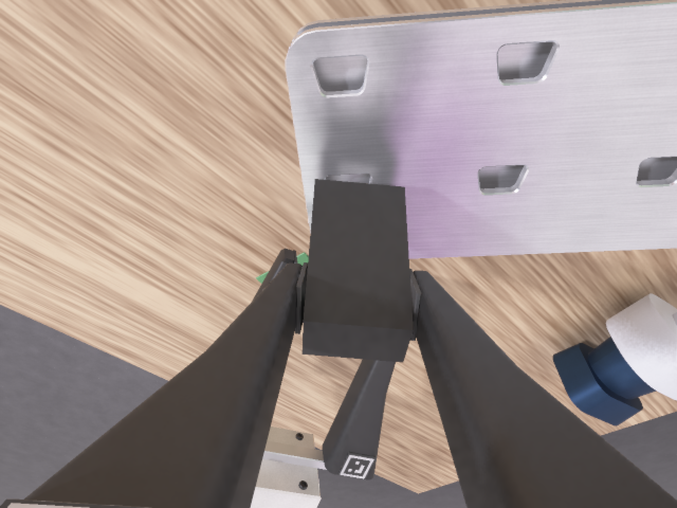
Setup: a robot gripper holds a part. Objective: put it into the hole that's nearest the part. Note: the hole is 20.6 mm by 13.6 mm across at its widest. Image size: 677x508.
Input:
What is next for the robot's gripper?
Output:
Turn the part 9° anticlockwise, as seen from its rear end. Move the part 4 mm to the left. Then guide it straight in.
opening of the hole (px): (348, 188)
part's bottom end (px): (357, 187)
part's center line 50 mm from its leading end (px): (356, 261)
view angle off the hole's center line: 32°
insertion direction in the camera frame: [0.03, -0.65, 0.76]
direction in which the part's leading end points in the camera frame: [0.04, -0.66, 0.75]

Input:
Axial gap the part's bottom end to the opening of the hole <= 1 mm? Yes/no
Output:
yes
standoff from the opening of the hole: 0 mm
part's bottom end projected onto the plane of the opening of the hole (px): (357, 187)
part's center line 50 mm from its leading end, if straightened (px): (359, 261)
